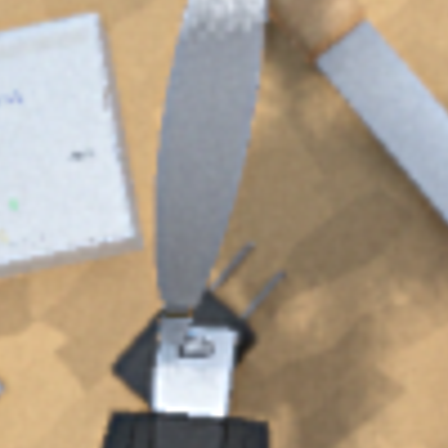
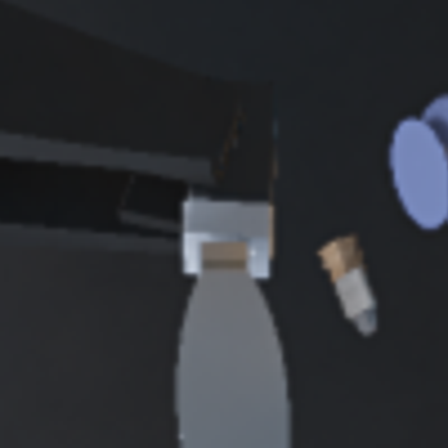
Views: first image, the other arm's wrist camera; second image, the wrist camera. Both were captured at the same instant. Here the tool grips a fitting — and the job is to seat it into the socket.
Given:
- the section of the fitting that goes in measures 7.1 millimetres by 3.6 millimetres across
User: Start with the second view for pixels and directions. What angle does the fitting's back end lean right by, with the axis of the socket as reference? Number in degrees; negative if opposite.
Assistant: +6
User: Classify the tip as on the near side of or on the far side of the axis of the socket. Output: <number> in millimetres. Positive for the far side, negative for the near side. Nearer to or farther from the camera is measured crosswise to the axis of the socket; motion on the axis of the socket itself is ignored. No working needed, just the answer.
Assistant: -2.9
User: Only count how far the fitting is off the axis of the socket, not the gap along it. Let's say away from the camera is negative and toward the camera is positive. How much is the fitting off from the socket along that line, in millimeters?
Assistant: +2.9 mm
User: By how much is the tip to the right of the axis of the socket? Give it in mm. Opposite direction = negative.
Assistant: -0.6
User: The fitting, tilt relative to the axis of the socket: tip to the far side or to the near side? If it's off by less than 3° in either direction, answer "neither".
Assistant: near side
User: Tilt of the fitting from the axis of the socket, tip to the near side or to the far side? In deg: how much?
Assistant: near side, 5°
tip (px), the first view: (173, 337)
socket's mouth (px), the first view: (196, 346)
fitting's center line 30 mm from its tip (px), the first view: (214, 92)
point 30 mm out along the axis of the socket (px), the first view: (212, 106)
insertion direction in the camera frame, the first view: [-0.09, 0.88, 0.47]
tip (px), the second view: (223, 248)
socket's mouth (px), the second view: (227, 256)
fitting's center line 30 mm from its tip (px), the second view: (234, 434)
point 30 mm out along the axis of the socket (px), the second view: (214, 428)
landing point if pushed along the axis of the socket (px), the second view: (224, 242)
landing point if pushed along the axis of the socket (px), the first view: (173, 345)
